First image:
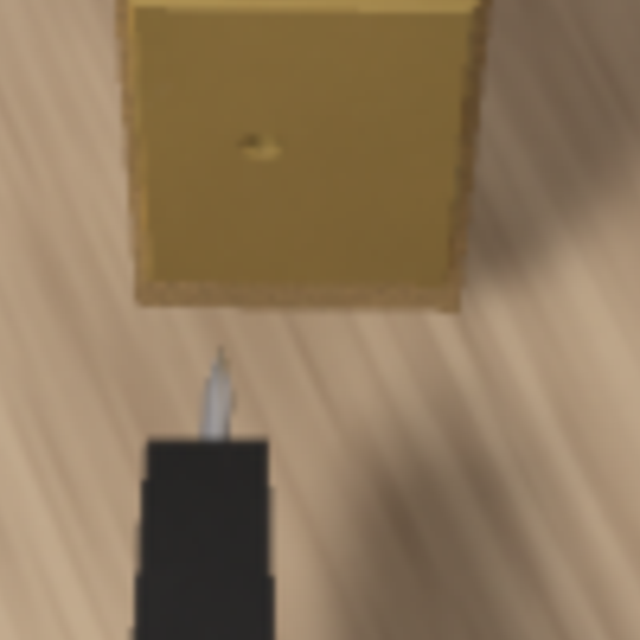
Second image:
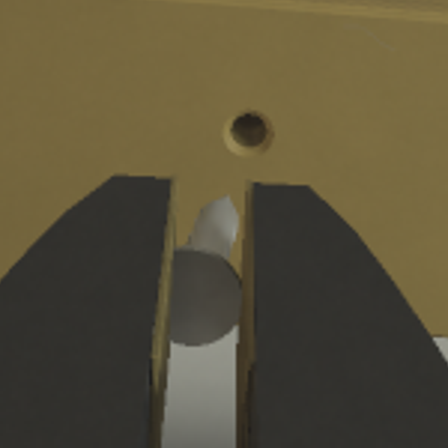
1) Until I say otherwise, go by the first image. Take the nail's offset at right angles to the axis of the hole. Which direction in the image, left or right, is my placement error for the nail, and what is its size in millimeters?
Left, 5.1 mm

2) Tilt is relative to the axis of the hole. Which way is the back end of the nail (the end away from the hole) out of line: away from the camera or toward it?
Away from the camera

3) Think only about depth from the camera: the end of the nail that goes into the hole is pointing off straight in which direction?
Toward the camera

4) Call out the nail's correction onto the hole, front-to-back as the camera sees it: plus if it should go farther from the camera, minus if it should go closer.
-1.9 mm

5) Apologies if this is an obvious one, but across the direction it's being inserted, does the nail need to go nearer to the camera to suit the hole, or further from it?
nearer
